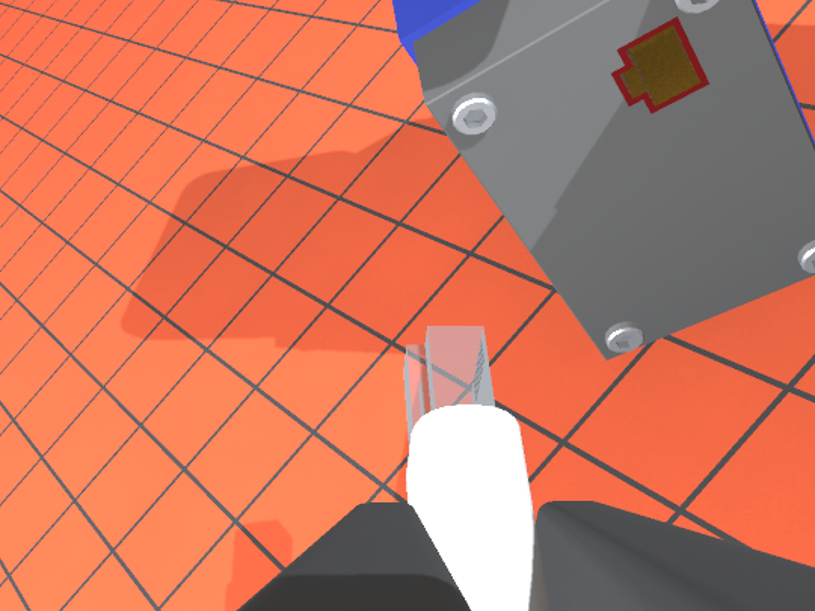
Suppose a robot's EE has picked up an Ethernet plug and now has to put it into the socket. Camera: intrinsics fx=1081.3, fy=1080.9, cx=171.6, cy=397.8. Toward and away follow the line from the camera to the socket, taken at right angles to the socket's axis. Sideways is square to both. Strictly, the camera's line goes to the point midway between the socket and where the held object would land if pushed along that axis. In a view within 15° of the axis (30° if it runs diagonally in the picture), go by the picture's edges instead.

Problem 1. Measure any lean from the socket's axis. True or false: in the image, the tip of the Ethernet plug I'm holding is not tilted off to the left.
True
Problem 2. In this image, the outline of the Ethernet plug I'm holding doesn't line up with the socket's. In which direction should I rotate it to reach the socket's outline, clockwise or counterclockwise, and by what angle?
Counterclockwise, 34°.
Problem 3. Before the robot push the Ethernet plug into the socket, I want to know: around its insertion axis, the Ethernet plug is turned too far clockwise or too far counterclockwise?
Too far clockwise
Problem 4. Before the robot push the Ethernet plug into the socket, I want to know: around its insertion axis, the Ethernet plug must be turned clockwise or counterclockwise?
Counterclockwise
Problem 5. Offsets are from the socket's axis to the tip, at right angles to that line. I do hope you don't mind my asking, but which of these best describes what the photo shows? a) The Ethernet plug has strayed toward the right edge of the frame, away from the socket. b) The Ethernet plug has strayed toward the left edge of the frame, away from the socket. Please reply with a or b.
b
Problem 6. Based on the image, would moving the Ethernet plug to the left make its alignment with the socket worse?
Yes
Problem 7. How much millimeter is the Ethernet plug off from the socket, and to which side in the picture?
37 mm to the left
